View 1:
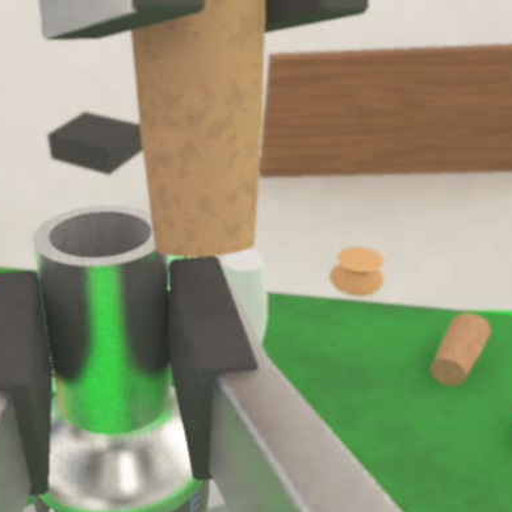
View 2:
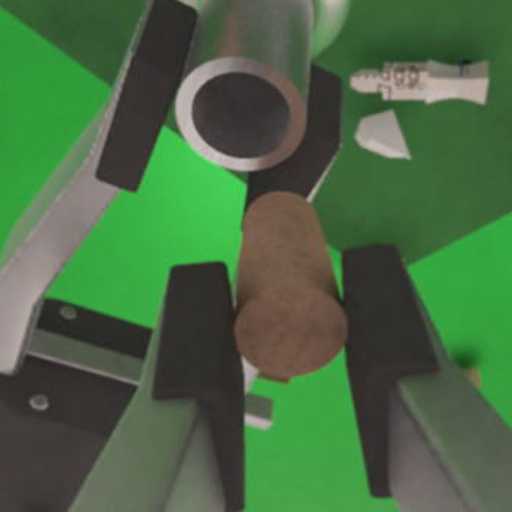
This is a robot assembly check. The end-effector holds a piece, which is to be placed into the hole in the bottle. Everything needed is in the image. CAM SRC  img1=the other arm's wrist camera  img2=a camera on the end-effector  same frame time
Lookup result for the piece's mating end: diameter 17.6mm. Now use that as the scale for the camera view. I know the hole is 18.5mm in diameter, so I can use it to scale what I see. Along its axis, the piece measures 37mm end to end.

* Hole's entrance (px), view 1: (100, 233)
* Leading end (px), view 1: (204, 245)
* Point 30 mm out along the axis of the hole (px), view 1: (84, 51)
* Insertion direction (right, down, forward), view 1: [0.05, 0.80, 0.60]
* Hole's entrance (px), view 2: (241, 117)
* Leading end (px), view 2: (280, 225)
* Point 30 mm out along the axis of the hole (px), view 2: (223, 229)
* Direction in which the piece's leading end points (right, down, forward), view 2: [-0.07, -0.61, 0.79]
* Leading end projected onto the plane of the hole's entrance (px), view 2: (282, 210)
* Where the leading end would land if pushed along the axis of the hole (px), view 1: (203, 272)
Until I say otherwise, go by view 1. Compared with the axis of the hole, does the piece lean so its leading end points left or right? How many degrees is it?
Right, 2°
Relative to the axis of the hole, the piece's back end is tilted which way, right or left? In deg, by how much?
Left, 2°
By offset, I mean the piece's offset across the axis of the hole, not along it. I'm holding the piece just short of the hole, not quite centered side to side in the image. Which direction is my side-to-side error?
Rightward.
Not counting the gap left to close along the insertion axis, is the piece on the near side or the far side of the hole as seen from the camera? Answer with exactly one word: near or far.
near
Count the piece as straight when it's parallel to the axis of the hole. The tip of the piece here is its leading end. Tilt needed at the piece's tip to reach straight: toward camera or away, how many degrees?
Away, 16°
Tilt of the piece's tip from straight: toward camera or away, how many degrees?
Toward, 16°
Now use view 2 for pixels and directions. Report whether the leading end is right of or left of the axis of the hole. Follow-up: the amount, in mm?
Right, 10 mm
